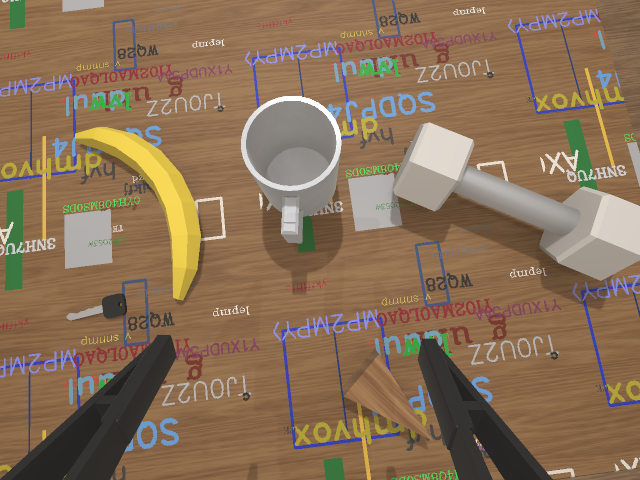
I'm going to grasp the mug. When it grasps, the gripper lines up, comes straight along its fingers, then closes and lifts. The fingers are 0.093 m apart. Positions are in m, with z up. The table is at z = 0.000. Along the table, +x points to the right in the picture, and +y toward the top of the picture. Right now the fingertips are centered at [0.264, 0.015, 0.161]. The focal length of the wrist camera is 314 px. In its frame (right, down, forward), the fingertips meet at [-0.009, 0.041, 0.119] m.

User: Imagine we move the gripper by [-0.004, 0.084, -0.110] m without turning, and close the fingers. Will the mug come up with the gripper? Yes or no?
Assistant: Yes
